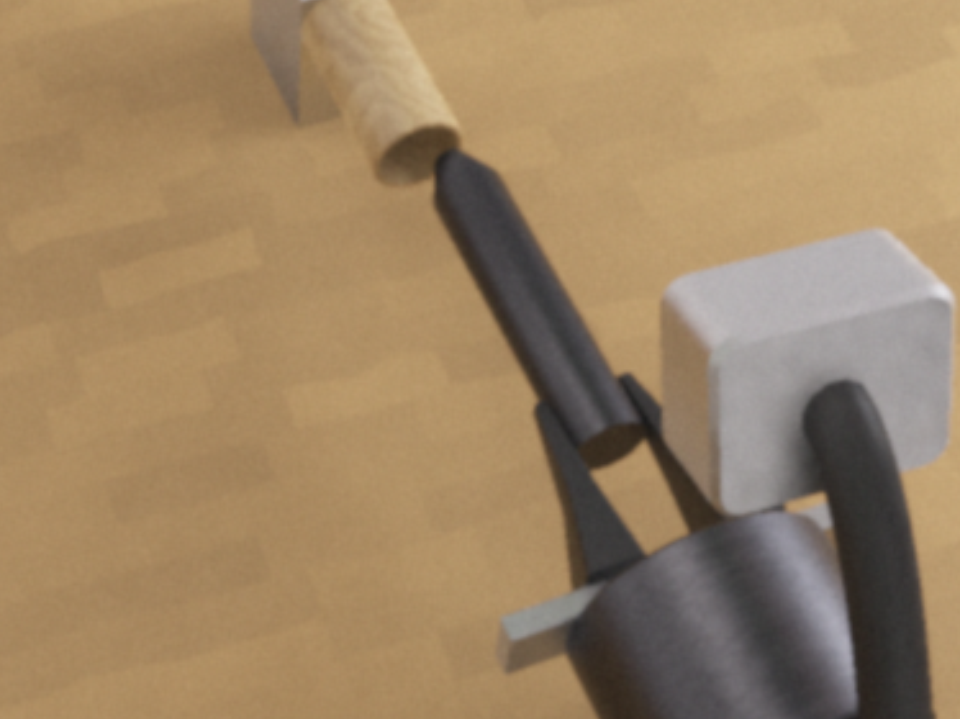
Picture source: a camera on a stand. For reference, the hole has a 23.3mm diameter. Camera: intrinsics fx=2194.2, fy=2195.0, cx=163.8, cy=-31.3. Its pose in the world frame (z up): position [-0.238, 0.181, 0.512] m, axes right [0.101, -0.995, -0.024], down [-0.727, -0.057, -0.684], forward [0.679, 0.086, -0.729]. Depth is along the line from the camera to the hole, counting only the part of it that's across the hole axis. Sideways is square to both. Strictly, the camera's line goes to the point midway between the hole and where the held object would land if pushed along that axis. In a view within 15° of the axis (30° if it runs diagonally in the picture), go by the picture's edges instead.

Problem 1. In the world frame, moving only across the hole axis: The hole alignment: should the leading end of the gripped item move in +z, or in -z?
-z

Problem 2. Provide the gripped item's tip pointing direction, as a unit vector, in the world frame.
[0.91, 0.42, 0.00]

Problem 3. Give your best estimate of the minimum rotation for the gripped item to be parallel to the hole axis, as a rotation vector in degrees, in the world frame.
[0, 0, 0]

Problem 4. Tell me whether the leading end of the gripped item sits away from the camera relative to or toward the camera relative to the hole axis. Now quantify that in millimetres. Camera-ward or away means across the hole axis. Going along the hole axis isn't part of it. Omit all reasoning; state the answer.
Toward, 1.4 mm

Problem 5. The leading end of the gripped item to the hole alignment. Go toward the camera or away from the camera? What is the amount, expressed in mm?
Away, 1.4 mm

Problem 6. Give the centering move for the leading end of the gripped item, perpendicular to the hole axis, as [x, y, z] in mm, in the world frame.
[-2.4, 5.2, -3.7]
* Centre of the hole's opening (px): [419, 156]
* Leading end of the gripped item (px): [448, 158]
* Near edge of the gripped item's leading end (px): [444, 151]
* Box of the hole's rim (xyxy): [379, 126, 458, 184]
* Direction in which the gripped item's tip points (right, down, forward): [-0.33, -0.68, 0.65]
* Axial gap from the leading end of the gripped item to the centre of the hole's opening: 6.1 mm
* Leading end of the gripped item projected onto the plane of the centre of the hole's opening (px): [439, 141]
